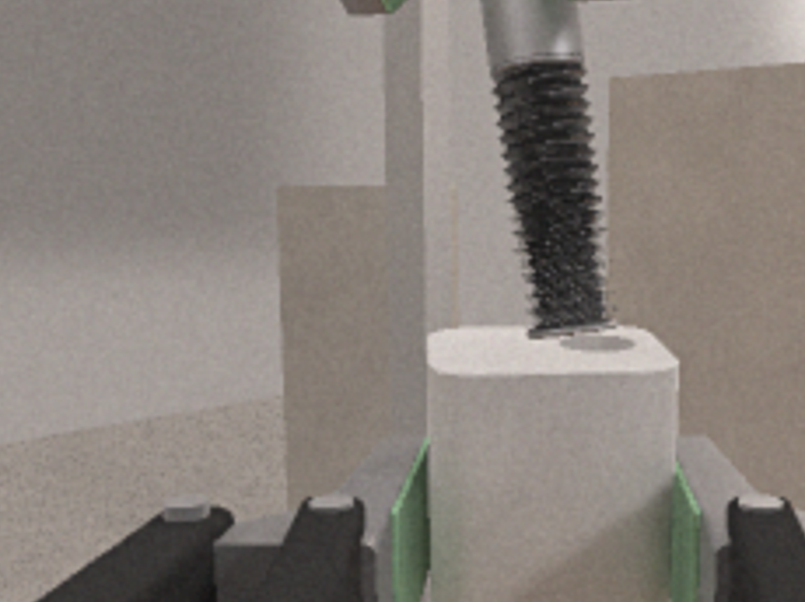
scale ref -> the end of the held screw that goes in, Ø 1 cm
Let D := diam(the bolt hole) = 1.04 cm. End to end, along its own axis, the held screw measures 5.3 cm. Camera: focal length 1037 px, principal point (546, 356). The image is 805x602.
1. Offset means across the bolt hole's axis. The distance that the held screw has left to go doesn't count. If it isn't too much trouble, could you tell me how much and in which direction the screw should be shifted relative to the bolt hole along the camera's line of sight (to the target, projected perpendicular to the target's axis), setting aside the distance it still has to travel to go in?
31.3 mm away from the camera
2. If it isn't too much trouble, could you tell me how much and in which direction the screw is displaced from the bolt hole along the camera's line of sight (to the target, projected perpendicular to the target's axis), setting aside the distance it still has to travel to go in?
31.3 mm toward the camera
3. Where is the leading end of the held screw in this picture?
(572, 333)
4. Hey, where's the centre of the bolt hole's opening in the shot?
(597, 343)
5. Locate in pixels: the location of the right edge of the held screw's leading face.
(619, 327)
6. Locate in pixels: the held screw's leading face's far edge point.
(574, 331)
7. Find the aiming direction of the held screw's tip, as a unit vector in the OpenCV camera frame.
[0.13, 0.99, 0.06]
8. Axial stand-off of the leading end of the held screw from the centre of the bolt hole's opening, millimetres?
8.0 mm
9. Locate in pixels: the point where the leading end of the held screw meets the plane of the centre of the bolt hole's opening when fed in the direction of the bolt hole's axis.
(571, 408)
